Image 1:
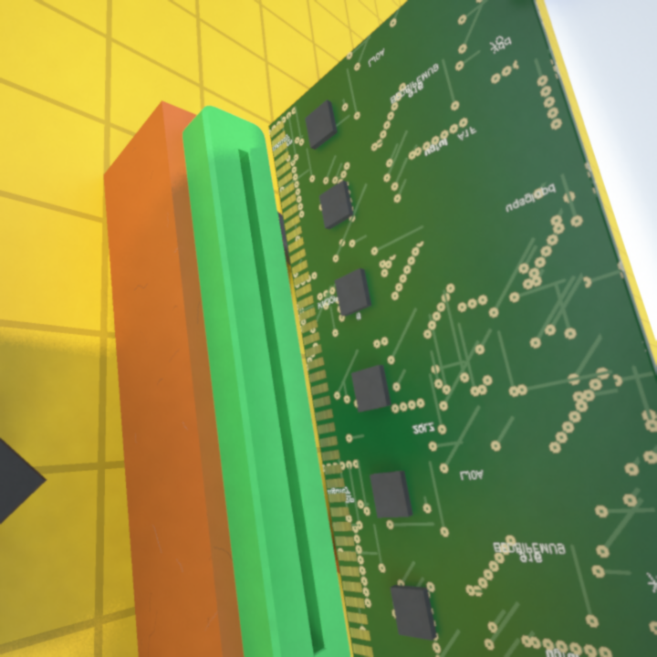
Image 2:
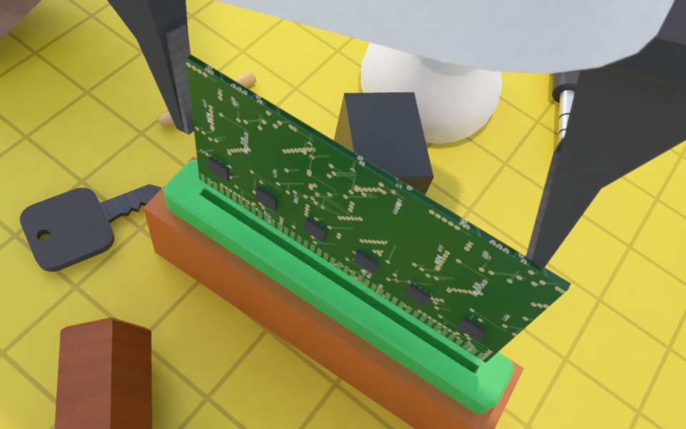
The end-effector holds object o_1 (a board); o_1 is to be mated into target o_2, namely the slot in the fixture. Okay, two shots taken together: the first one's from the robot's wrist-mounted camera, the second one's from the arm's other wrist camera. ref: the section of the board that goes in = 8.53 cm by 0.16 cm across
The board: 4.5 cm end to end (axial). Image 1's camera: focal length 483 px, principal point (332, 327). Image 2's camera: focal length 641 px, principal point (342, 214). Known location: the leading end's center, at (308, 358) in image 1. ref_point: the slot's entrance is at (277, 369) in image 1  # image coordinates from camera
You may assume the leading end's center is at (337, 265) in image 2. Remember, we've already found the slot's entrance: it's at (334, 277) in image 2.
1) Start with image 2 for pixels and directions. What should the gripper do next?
It's lined up and straight, so guide it straight in.

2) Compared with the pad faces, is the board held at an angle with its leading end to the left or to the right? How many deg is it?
16 deg left
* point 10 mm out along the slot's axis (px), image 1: (317, 354)
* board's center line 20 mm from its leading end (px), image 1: (408, 322)
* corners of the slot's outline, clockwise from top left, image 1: (239, 154), (249, 157), (324, 637), (312, 644)
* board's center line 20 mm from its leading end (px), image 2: (349, 227)
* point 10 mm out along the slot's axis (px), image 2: (339, 260)
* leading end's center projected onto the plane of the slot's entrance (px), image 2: (333, 277)
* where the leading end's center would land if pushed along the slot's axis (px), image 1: (278, 369)
